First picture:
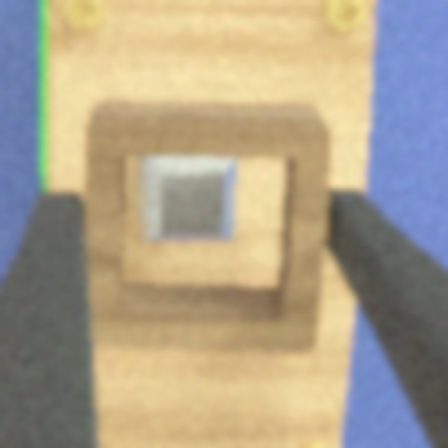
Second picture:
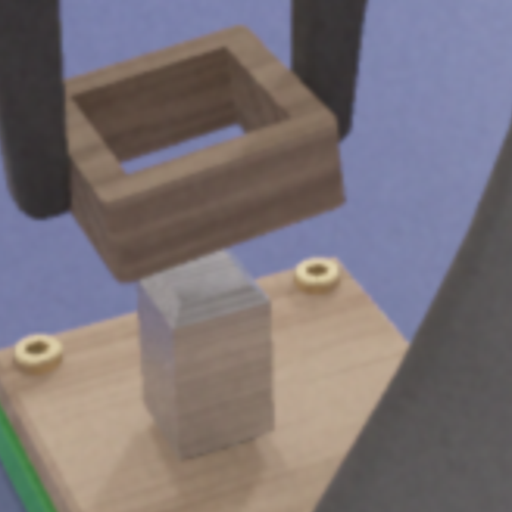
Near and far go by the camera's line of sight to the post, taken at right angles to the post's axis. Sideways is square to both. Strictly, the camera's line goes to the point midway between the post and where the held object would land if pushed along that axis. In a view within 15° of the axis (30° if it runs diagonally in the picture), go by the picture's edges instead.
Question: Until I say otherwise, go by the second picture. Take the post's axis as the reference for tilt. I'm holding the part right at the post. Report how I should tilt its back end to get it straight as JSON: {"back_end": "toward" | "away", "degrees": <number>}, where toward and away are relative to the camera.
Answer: {"back_end": "away", "degrees": 1.8}

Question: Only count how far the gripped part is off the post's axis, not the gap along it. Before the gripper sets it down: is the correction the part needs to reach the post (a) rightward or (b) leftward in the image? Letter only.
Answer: a

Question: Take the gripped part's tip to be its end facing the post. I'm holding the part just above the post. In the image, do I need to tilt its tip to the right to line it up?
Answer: No

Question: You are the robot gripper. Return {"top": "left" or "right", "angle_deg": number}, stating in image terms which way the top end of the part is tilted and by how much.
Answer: {"top": "left", "angle_deg": 5.6}

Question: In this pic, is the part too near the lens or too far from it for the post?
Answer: Too far

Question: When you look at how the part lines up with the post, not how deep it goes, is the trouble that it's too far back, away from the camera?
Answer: Yes

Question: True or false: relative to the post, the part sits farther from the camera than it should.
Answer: True
